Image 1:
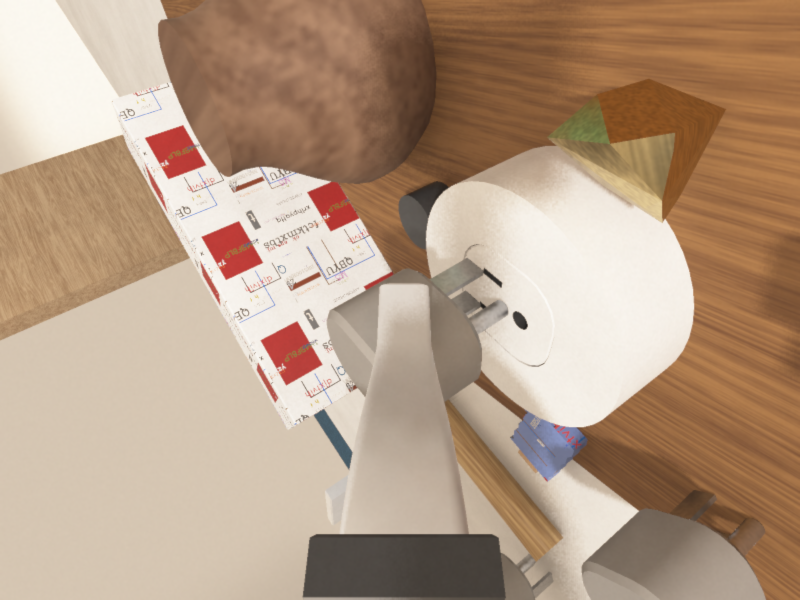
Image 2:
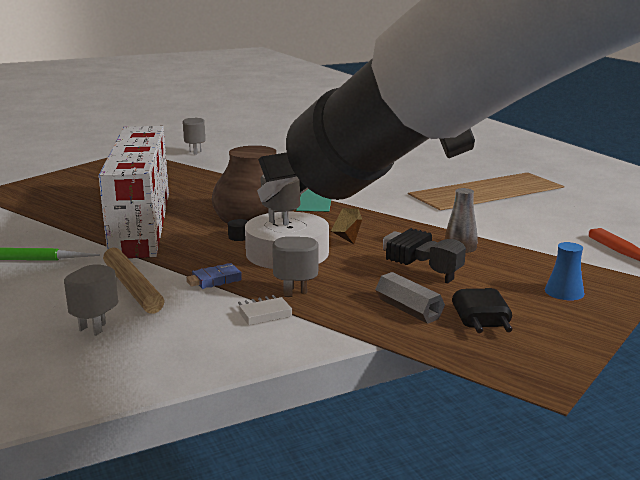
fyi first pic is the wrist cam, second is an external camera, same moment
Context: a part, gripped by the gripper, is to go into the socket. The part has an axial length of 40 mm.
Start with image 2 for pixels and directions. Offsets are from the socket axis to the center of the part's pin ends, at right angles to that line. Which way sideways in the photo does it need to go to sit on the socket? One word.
right
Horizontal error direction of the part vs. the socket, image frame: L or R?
L
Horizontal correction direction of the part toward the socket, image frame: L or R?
R
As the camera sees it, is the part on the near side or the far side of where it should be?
the far side
